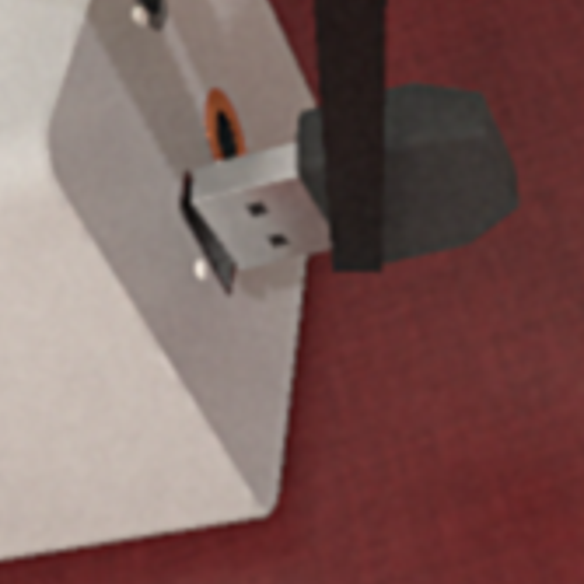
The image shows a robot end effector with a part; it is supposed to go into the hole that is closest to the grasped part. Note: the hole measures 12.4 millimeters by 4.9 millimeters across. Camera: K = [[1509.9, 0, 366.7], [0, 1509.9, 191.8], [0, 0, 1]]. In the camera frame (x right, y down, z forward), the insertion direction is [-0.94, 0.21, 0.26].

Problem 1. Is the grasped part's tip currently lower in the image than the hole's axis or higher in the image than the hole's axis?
higher
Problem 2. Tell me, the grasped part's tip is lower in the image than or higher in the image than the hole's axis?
higher
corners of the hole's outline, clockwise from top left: (187, 174), (233, 258), (228, 291), (180, 207)
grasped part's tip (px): (217, 220)
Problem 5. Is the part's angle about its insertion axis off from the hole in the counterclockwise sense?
Yes.
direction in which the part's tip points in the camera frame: [-0.94, 0.23, 0.26]
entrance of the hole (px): (208, 234)
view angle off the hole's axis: 69.0°
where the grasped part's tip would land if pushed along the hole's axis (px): (201, 223)
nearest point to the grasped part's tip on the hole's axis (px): (223, 230)
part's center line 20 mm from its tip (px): (402, 175)
